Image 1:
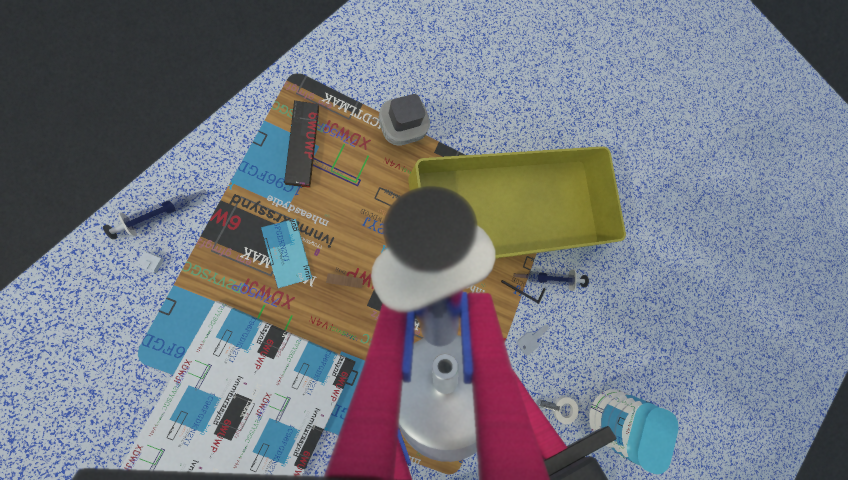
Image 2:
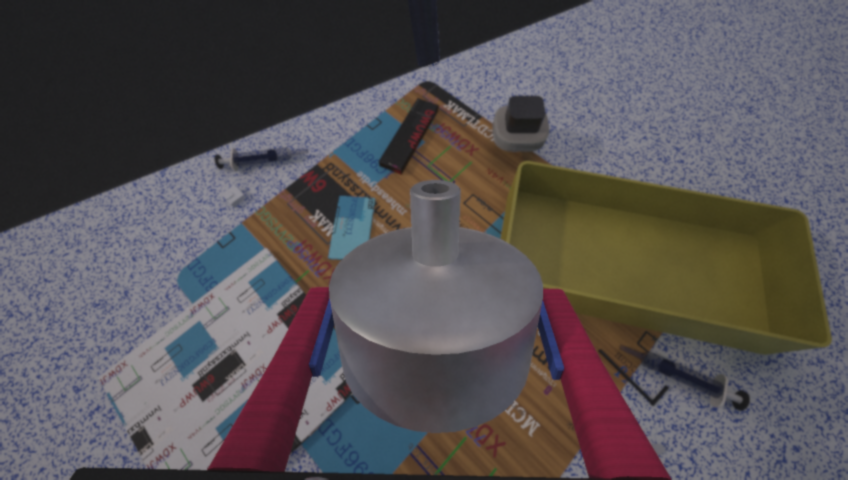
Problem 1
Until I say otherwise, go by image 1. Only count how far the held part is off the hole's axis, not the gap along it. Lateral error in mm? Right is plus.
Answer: -1 mm
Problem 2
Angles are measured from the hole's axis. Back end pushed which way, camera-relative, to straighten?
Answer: Away from the camera.
